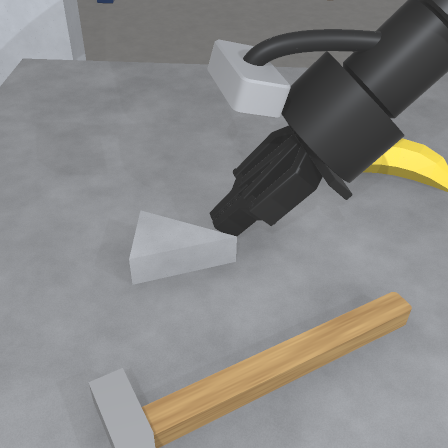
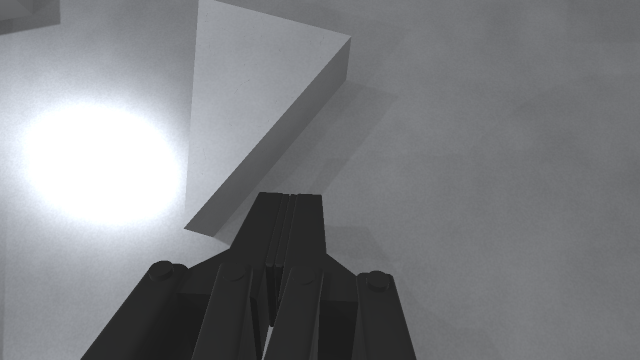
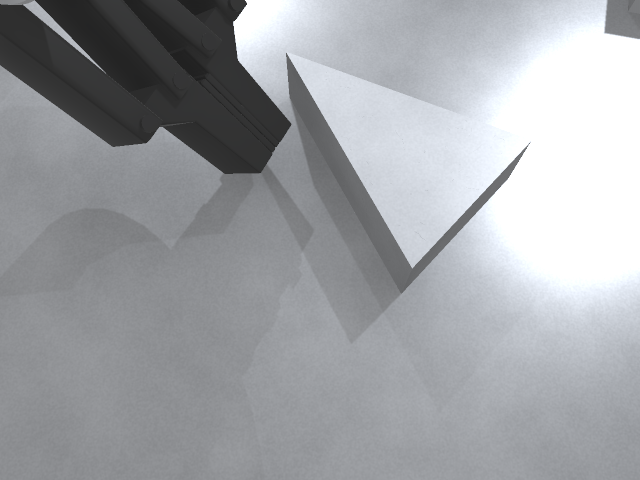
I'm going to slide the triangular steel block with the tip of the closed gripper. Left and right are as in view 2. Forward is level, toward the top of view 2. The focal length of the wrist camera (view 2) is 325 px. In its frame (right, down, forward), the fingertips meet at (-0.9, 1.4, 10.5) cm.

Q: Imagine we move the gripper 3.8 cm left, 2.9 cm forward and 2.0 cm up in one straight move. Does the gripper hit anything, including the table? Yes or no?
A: Yes
